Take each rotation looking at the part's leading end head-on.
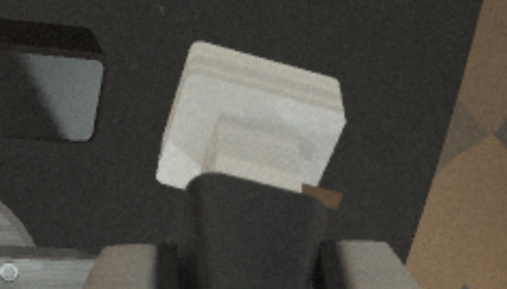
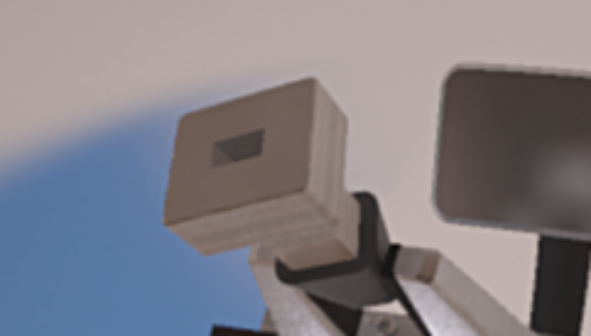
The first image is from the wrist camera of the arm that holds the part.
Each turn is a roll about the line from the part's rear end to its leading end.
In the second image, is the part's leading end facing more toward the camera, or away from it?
toward

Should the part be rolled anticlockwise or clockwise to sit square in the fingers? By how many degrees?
15° clockwise
